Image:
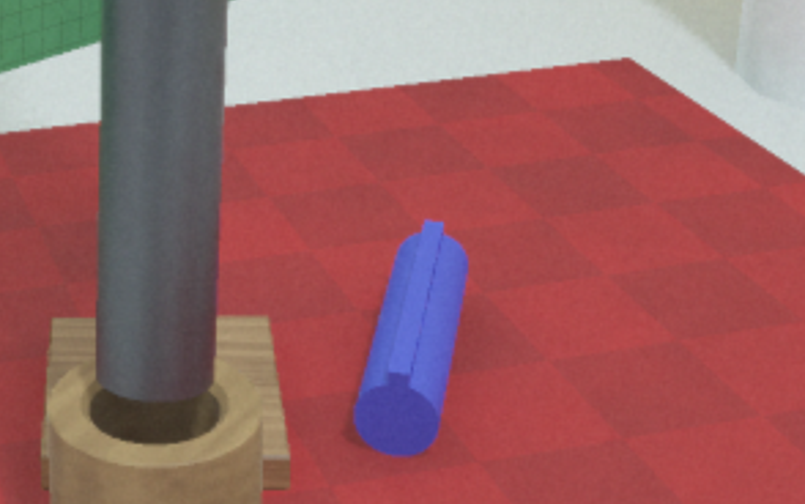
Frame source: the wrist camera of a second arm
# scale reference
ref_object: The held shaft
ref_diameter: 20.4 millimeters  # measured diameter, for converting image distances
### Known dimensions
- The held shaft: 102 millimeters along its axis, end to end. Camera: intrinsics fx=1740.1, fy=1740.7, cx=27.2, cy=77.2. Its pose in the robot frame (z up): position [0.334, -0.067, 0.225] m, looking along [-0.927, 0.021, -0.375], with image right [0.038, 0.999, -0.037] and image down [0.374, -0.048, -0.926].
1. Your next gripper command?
Swing the held shaft's tail end 6.9° toward the camera, pivoting on its bottom. Shift the held shaft 1.1 mm toward the camera. Then push it straight in.
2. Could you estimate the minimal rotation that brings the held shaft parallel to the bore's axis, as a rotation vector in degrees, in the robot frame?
[3, 7, 0]
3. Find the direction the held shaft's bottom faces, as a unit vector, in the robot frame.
[0.12, -0.05, -0.99]
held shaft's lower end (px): (154, 375)
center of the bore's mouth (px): (154, 402)
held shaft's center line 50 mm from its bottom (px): (162, 93)
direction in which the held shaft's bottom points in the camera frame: [0.00, 0.96, 0.26]
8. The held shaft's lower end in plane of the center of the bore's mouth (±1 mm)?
no
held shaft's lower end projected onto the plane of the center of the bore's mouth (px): (155, 399)
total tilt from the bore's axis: 7.1°
